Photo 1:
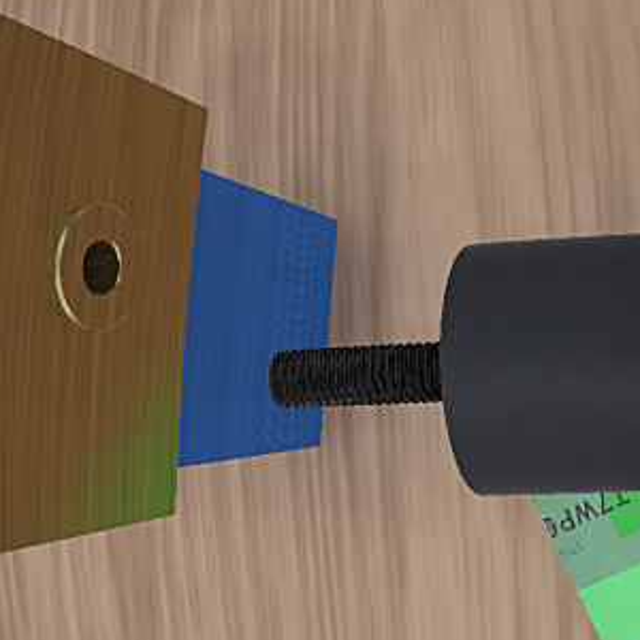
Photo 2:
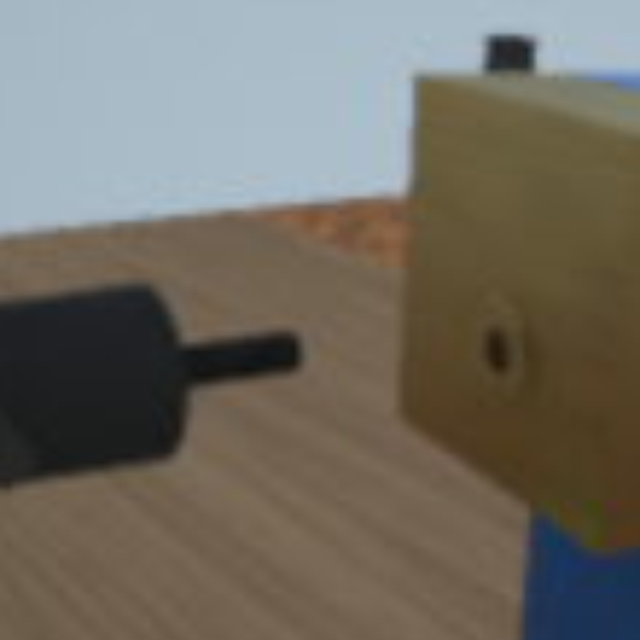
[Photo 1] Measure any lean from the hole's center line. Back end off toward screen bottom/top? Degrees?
Toward screen top, 7°
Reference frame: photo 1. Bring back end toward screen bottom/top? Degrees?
Toward screen bottom, 7°
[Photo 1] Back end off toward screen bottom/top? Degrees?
Toward screen top, 7°
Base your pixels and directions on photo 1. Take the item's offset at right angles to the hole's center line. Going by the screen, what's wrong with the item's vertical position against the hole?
It's low
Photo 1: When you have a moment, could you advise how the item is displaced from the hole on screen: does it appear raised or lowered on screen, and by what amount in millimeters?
Lowered, 11.1 mm
